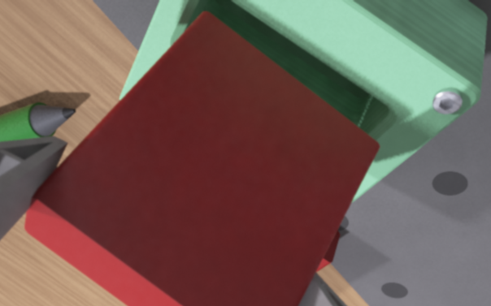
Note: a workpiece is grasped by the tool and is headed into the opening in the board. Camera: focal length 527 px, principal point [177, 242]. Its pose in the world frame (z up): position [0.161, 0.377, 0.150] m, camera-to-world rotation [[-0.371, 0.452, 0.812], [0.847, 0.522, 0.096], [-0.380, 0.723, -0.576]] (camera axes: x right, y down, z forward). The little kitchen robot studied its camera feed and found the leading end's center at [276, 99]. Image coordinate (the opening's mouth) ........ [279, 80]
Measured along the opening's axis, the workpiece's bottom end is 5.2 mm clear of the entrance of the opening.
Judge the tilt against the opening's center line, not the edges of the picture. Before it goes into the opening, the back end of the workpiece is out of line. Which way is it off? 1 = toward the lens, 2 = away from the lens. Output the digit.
2
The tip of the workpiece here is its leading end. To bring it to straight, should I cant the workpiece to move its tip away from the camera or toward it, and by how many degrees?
Tip away from the camera, 7°
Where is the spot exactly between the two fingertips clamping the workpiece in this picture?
[178, 228]
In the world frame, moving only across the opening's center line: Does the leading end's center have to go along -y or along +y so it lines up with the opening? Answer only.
-y
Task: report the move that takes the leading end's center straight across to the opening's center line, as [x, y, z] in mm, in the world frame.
[-1.4, -1.7, 0.0]
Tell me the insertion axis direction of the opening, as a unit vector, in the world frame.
[0.00, 0.00, -1.00]
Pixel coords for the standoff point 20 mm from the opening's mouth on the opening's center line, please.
[255, 128]
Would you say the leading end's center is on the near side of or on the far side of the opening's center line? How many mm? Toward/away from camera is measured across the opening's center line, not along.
Far side, 1.7 mm
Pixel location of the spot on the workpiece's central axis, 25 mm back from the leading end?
[229, 166]
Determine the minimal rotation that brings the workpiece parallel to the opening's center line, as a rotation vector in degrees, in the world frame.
[-6, -8, 0]
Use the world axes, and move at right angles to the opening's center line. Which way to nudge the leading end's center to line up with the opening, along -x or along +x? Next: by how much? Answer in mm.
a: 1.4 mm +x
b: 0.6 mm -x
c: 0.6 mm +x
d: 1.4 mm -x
d
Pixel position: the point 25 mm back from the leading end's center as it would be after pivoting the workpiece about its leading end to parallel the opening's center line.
[245, 164]
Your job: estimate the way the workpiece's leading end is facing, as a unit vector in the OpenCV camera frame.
[0.51, -0.72, 0.47]
